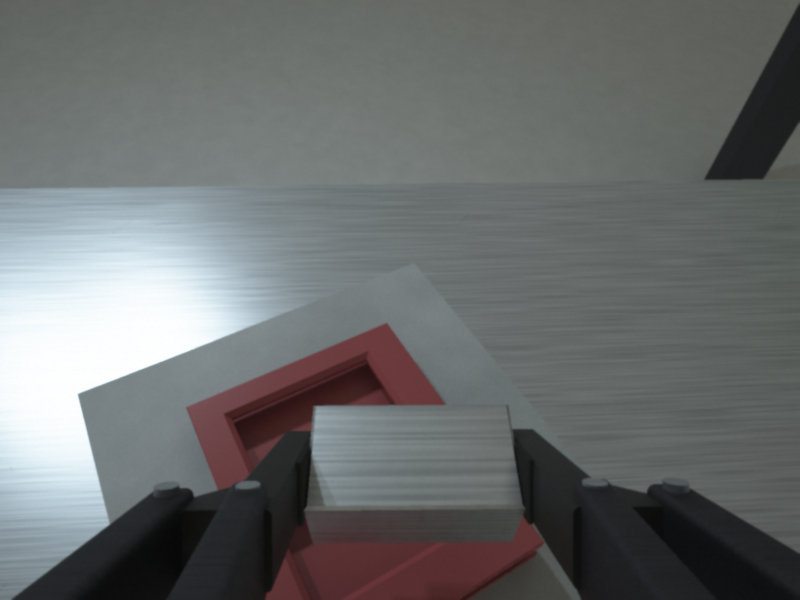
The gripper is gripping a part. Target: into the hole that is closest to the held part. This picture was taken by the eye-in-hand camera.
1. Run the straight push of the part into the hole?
Not yet. Tilt the part's back end 2° to the right, pivoting on its lower end. Roll it 29° anticlockwise, as seen from its back end. Move the part 10.3 mm to the left and 3.9 mm away from the viewer. Then slide it straight in.
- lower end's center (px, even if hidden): (410,491)
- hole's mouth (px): (374,517)
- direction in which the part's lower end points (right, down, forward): [0.00, 0.67, 0.74]
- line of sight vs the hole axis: 21°
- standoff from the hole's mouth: 32.3 mm
